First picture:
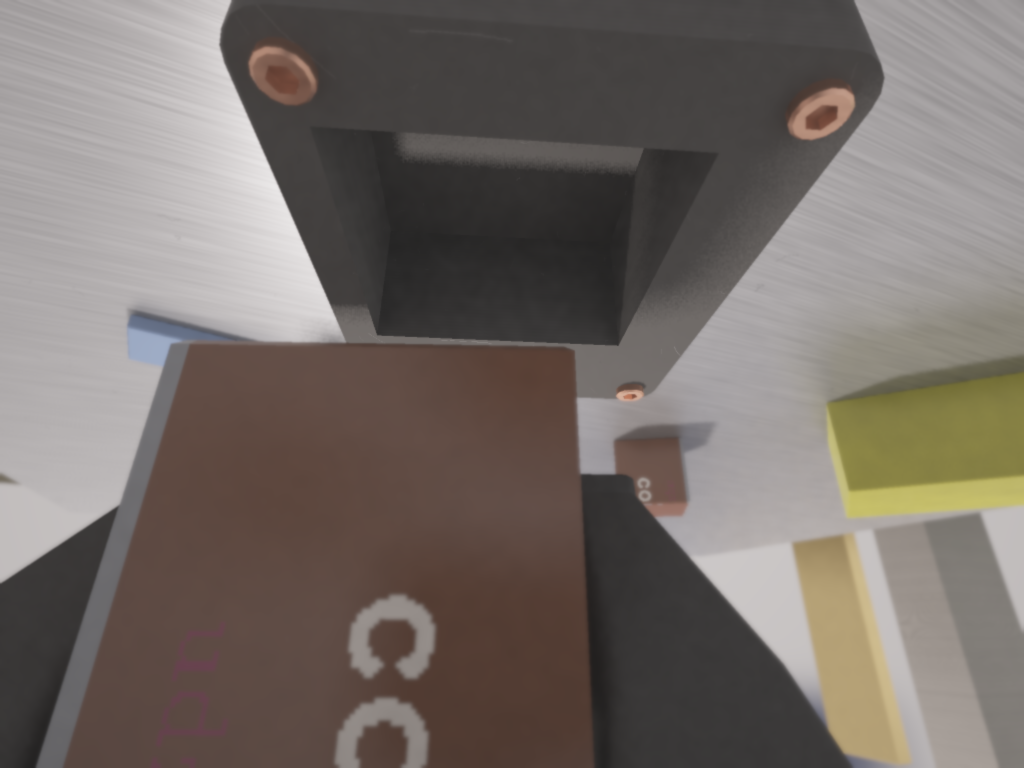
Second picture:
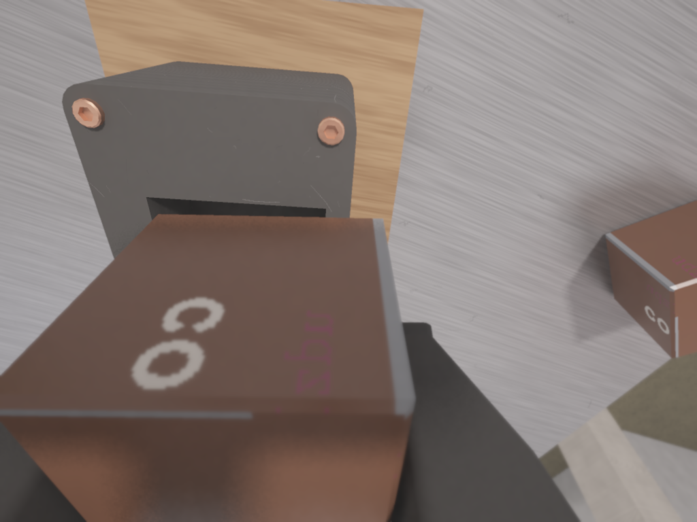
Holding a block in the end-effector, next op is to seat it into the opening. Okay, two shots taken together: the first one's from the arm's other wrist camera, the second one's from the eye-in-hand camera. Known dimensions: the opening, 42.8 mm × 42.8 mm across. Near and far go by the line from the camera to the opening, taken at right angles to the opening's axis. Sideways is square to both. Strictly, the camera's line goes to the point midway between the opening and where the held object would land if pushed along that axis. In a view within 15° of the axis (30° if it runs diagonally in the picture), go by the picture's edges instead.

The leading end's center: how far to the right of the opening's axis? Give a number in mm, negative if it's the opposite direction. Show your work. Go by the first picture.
Leading end at [406, 412], opening at [506, 266]
Gap along the axis ≈ 19.4 mm
Pushed straight in, it lands at [418, 295]
Its miss has a component of 86.3 px left
Scale that way ≈ 6.84 px/mm
Offset = 86.3 / 6.84 = 12.6 mm
So: -12.6
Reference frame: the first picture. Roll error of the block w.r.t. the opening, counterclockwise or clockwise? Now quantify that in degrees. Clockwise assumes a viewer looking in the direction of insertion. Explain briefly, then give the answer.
Across its leading end, its midline runs from [263, 410] to [548, 414]
Matched to the opening, that would run from [261, 407] to [547, 417]
So it's rolled about 3° counterclockwise
So: 3° counterclockwise
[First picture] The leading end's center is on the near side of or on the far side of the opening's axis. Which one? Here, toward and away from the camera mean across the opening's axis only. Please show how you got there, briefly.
The first picture: leading end at [406, 412], opening at [506, 266]
The second picture: leading end at [280, 299], opening at [244, 275]
Let g be the gap along the axis, d the offset away from the first picture's camera, and s the offset to the right in the first picture
s ≈ -12.6 mm
In the first picture it looks 20.0 mm out along the axis: 0.8 g + 0.6 d + 0.06 s = 20.0
In the second picture it looks 2.3 mm out along the axis: 0.62 g - 0.74 d + 0.25 s = 2.3
Solving: g = 19.3 mm, d = 8.8 mm
So: far side
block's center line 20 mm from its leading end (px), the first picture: [391, 564]
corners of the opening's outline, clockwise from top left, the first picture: [309, 126], [719, 152], [618, 345], [377, 335]
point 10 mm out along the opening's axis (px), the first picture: [505, 327]
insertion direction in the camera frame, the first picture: [0.01, -0.91, 0.42]
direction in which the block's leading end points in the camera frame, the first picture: [0.01, -0.91, 0.42]
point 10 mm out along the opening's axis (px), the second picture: [235, 298]
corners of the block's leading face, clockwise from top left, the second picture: [167, 216], [377, 220], [366, 362], [207, 359]
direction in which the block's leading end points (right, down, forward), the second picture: [0.00, -0.55, 0.83]
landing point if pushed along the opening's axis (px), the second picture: [292, 252]
